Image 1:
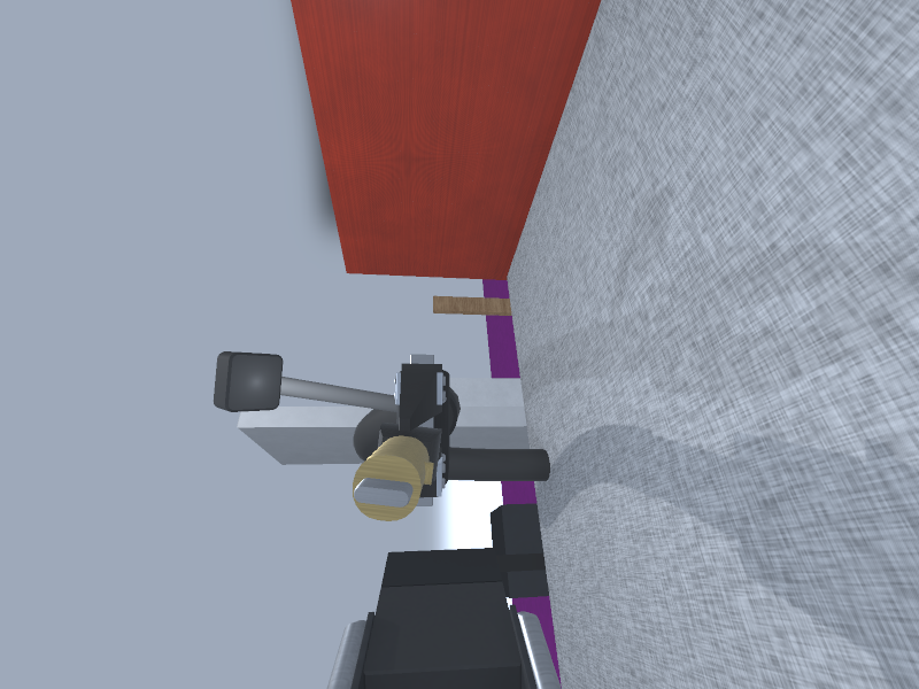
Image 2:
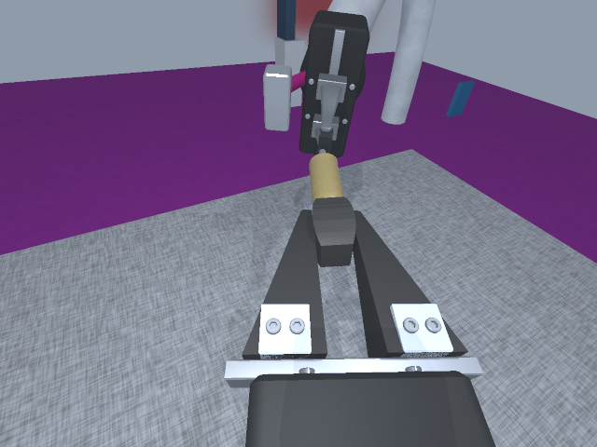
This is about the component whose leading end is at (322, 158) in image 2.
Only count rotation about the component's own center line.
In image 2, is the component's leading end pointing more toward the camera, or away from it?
away
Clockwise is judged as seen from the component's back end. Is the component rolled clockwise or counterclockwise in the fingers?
counterclockwise
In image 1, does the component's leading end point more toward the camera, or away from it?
toward
